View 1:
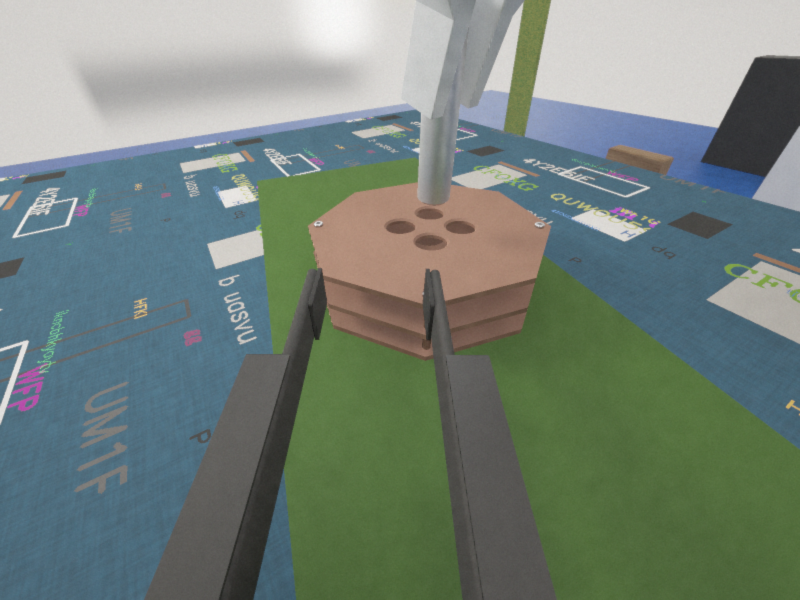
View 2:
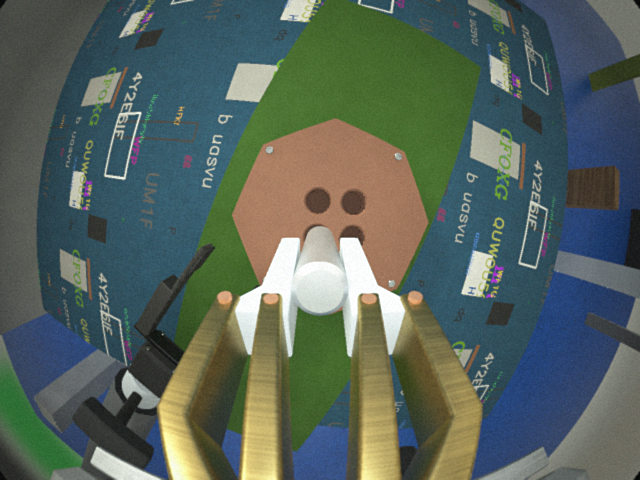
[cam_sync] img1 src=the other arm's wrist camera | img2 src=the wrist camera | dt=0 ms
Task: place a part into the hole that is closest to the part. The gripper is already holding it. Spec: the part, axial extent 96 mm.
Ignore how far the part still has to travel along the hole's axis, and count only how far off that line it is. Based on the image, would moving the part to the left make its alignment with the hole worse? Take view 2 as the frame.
No
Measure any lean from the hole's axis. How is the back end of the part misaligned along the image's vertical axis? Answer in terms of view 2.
Tilted down
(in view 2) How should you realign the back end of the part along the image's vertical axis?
Tilt it up
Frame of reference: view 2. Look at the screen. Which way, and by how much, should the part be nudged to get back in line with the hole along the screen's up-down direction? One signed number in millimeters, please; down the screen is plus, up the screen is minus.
+1.6 mm
